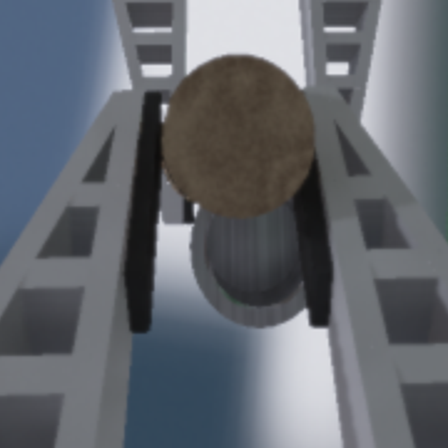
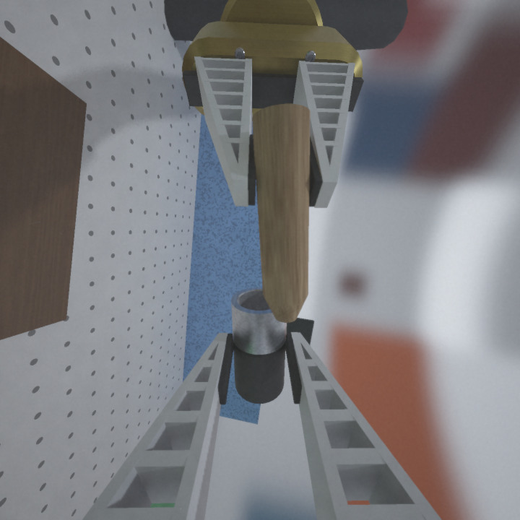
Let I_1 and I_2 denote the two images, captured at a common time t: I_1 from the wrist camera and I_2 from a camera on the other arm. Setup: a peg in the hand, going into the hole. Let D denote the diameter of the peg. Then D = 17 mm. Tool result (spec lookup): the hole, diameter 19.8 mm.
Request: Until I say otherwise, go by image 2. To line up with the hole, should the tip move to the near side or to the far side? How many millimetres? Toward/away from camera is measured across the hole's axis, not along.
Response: Far side, 15 mm

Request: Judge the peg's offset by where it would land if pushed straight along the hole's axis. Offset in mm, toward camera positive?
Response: 15 mm

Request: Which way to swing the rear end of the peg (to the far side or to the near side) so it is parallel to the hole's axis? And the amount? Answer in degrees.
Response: 0 deg

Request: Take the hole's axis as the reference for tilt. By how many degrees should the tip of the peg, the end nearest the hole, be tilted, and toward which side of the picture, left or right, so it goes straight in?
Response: 3° to the left

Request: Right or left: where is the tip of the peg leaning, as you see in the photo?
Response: right

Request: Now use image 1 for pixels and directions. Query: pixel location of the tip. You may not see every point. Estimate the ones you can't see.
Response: (204, 155)

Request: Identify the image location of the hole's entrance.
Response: (258, 245)

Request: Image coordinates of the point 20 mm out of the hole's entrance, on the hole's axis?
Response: (267, 255)

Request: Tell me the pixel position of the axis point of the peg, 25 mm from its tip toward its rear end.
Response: (213, 149)

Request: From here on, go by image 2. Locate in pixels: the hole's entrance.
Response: (259, 298)

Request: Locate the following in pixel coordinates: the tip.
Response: (285, 316)

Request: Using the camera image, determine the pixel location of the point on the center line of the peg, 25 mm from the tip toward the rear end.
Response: (284, 255)

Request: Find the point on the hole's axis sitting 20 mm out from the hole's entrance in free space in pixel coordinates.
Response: (259, 257)

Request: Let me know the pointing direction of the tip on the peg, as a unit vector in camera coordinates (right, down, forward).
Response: [0.06, 0.95, 0.29]

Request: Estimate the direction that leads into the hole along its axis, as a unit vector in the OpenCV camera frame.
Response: [0.00, 0.96, 0.29]

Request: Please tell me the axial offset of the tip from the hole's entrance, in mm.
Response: 1 mm

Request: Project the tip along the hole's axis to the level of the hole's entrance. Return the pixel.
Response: (285, 317)

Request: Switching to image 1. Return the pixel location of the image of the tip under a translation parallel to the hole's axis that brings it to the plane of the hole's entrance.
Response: (204, 155)

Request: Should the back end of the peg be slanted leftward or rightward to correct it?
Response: It should be slanted leftward.

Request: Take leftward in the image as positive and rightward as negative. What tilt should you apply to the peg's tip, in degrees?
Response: -3°
